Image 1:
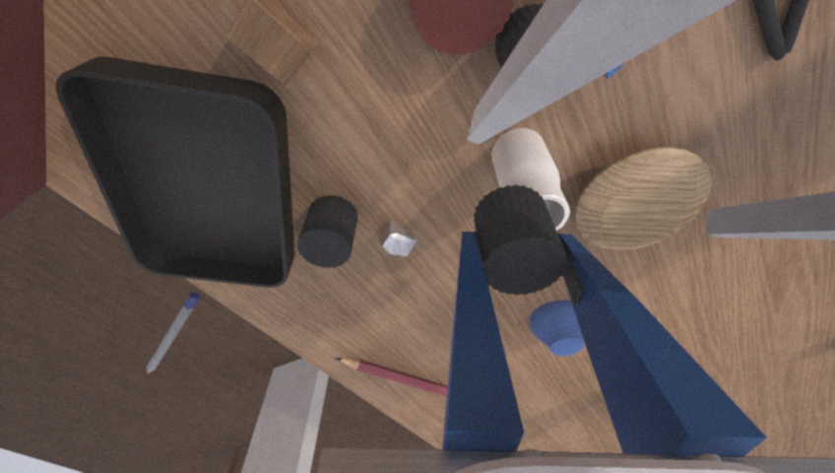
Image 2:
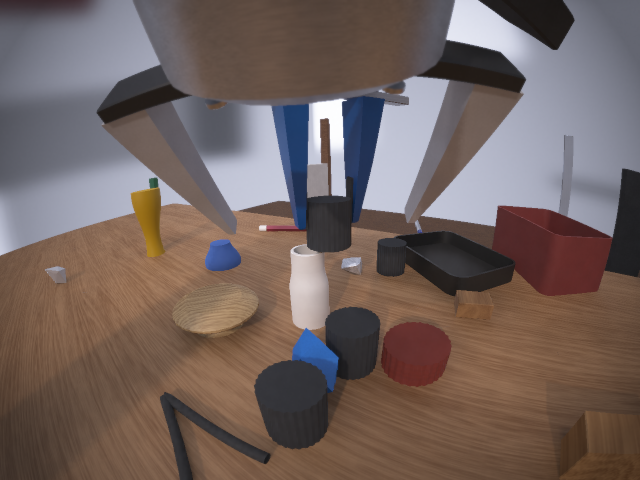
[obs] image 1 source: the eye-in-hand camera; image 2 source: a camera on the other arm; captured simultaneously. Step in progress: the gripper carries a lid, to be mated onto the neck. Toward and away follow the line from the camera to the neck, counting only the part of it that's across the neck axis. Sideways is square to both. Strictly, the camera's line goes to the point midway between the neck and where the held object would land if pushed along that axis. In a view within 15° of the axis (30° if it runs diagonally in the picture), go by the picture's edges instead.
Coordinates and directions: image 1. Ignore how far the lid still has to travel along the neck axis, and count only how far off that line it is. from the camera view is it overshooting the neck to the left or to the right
to the left
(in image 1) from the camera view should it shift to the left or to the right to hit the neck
to the right
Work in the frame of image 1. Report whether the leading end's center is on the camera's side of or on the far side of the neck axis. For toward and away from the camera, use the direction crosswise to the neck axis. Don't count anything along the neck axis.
camera's side
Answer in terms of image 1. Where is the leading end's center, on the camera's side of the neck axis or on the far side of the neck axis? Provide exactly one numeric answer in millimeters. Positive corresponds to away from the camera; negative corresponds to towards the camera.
-8.6
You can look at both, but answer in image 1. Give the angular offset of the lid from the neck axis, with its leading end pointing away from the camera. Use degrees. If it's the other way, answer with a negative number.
0
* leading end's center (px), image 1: (509, 214)
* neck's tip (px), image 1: (542, 217)
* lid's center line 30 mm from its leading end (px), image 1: (523, 265)
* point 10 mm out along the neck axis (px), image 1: (548, 232)
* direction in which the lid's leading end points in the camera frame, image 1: [0.02, -0.66, 0.75]
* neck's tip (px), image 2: (307, 249)
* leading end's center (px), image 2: (329, 244)
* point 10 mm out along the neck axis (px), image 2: (306, 235)
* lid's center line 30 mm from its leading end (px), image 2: (328, 201)
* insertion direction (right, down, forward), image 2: [0.03, 0.95, 0.31]
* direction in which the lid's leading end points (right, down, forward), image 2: [0.03, 0.95, 0.31]
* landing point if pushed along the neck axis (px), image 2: (329, 247)
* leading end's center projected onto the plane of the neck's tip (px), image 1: (508, 211)
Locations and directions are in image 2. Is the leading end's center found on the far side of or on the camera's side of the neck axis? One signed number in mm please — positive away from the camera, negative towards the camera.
3.0
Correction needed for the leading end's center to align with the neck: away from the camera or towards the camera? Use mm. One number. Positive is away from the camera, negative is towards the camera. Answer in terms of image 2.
-3.0
